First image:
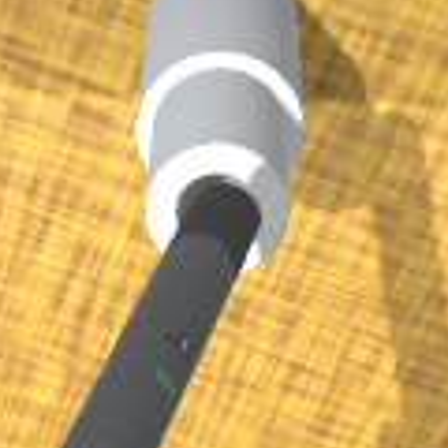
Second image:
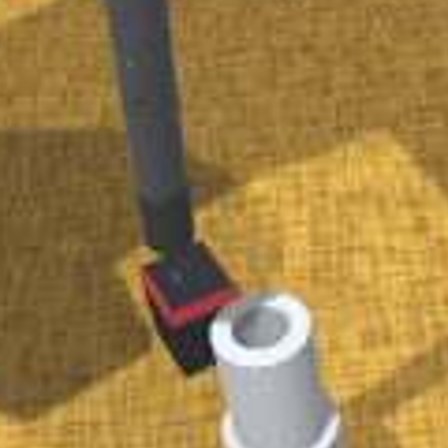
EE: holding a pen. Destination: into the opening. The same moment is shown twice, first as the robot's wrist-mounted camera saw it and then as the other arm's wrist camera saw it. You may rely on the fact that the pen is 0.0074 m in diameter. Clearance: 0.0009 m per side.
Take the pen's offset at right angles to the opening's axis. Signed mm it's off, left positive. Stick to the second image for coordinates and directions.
10.4 mm

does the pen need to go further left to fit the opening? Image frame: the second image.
no

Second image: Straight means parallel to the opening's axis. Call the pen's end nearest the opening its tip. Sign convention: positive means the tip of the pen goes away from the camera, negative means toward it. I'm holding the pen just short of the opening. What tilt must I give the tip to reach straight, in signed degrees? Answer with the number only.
-11

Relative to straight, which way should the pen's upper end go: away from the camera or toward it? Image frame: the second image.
Its upper end should go away from the camera.

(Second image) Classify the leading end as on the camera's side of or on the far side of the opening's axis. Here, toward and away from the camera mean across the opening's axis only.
camera's side

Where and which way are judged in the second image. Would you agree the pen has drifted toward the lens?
Yes

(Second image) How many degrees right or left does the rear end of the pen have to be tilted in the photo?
3° left.

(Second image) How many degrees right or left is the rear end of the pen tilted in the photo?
3° right.
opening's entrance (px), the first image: x=217, y=213
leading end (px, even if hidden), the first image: x=226, y=212
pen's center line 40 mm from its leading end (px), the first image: x=131, y=405
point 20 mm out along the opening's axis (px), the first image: x=215, y=291
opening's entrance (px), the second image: x=260, y=326
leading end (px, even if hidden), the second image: x=170, y=239
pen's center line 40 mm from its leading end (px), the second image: x=141, y=40
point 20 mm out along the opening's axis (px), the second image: x=242, y=233
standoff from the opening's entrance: 23.2 mm
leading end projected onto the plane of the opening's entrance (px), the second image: x=197, y=347
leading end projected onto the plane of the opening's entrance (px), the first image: x=228, y=126
